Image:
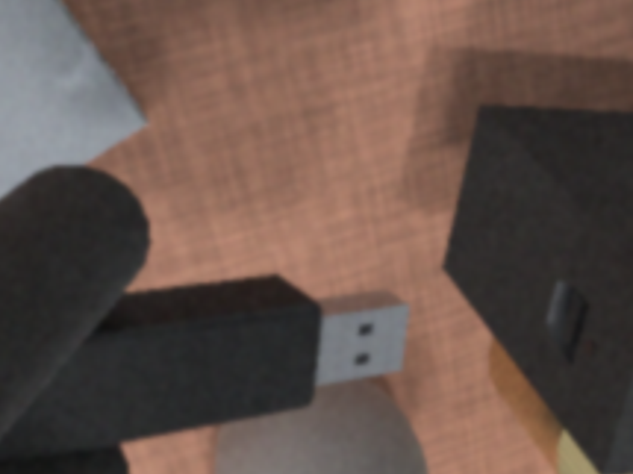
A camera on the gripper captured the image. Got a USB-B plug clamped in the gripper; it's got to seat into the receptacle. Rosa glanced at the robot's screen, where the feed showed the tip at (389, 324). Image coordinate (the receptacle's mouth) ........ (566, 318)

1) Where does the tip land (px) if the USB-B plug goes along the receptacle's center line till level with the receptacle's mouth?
(566, 318)
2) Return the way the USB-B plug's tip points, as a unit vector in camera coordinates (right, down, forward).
[0.76, -0.10, 0.64]
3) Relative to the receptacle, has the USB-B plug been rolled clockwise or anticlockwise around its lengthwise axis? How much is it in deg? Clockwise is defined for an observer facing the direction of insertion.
anticlockwise, 9°
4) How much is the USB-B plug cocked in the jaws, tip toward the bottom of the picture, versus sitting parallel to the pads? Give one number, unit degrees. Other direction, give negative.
-1
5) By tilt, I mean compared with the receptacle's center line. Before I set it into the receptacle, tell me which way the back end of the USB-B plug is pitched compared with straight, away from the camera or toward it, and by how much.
Toward the camera by 10°
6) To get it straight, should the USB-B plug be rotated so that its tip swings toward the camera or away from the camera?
Toward the camera
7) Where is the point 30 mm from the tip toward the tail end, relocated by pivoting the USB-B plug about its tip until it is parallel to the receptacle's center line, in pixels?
(117, 334)
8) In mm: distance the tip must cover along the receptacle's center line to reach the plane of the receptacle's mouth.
23.1 mm
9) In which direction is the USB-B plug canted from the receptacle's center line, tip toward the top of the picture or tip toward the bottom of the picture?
up
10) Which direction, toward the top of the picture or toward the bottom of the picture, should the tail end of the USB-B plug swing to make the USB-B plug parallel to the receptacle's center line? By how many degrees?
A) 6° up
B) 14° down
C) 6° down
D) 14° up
A
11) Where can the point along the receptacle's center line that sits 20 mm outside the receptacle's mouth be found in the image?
(414, 323)
